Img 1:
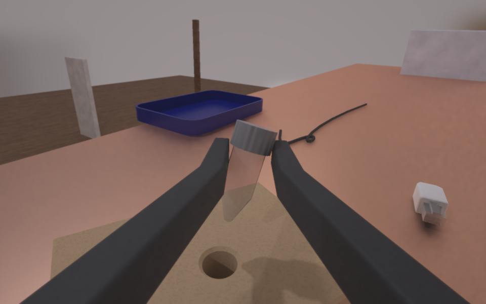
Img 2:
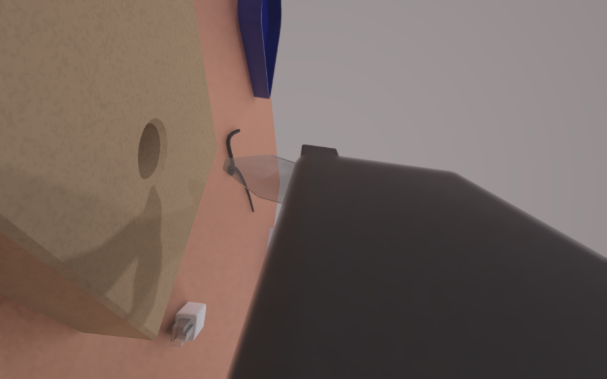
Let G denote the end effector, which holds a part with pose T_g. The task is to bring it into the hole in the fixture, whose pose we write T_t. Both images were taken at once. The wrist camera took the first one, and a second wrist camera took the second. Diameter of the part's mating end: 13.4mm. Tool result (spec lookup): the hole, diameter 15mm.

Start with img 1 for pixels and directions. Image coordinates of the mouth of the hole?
[219, 261]
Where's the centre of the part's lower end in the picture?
[227, 219]
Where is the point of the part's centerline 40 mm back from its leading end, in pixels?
[257, 127]
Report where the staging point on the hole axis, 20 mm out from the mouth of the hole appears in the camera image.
[220, 222]
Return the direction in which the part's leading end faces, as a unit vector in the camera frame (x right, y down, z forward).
[-0.30, 0.94, 0.15]
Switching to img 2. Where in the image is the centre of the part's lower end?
[224, 164]
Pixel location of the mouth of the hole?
[154, 152]
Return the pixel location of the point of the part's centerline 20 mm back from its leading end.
[288, 183]
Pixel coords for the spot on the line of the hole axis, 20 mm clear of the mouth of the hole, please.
[228, 162]
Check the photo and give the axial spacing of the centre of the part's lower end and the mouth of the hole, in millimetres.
17.8 mm
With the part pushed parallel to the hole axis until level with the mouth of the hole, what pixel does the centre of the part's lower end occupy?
[162, 155]
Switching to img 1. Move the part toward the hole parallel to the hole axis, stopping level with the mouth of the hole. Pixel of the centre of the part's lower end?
[227, 252]
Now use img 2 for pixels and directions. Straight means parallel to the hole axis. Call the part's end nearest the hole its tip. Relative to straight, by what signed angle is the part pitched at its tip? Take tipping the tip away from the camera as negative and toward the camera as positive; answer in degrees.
+18°
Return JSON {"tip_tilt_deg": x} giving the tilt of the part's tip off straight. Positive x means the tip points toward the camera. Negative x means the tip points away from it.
{"tip_tilt_deg": 18}
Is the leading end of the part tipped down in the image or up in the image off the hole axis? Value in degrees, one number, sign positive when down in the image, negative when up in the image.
-9
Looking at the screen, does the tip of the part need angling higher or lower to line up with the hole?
Lower
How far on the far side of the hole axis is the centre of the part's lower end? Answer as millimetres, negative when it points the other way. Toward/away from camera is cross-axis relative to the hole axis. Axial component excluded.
5.5
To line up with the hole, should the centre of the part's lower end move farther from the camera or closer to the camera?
Closer
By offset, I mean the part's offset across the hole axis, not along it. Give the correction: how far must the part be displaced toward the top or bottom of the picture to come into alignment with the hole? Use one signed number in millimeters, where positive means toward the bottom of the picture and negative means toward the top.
-0.8 mm
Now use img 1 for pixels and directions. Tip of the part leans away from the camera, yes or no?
No
